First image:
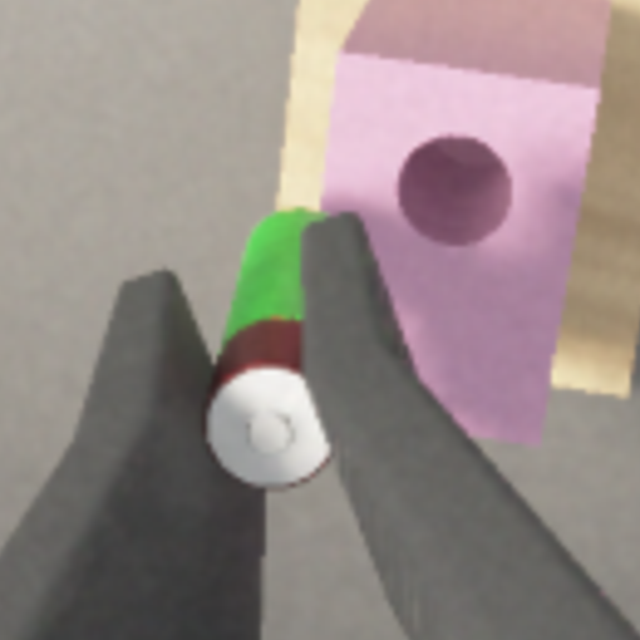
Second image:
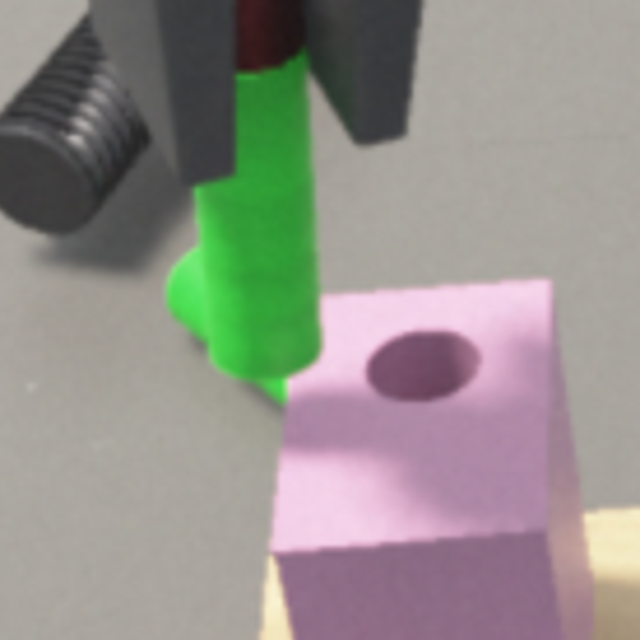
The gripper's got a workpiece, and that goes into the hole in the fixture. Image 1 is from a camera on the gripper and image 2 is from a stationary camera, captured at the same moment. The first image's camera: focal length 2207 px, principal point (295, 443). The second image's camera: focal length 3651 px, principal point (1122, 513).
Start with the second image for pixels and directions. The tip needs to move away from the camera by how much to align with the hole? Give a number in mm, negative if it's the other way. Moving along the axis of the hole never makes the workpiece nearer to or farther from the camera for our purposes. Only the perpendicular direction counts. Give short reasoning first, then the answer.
The second image: tip at (267, 351), hole at (423, 365)
The first image: tip at (300, 260), hole at (454, 190)
Let g be the gap along the axis, d the offset away from the second image's camera, and s the offset to the right in the second image
s ≈ -13.9 mm
In the second image it looks 3.5 mm out along the axis: 0.79 g + 0.62 d + 0.02 s = 3.5
In the first image it looks 10.5 mm out along the axis: 0.31 g - 0.9 d - 0.31 s = 10.5
Solving: g = 8.0 mm, d = -4.1 mm
Answer: 4.1

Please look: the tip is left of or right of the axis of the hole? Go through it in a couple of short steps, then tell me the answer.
Tip at (267, 351), hole at (423, 365)
Gap along the axis ≈ 8.0 mm
Pushed straight in, it lands at (281, 418)
Its miss has a component of 149.4 px left
Scale that way ≈ 10.72 px/mm
Offset = 149.4 / 10.72 = 13.9 mm
Answer: Left

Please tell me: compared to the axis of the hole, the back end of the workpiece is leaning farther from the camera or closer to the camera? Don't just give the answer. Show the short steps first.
Tip at (267, 351)
30 mm back along its center line: (247, 71)
If it were straight, that would be at (210, 83)
The difference has a component of 7.5 px farther from the camera
At about 6.42 px/mm, that's 7.5 / 6.42 = 1.2 mm
Its back end leans asin(1.2 / 30) = 2° that way, so its tip points closer to the camera
Answer: Farther
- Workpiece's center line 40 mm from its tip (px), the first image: (273, 409)
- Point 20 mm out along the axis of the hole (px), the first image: (432, 259)
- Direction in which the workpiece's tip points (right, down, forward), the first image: [0.05, -0.37, 0.93]
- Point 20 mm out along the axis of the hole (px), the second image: (393, 195)
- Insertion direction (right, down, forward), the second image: [0.01, 0.75, 0.66]
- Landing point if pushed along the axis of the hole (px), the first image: (313, 232)
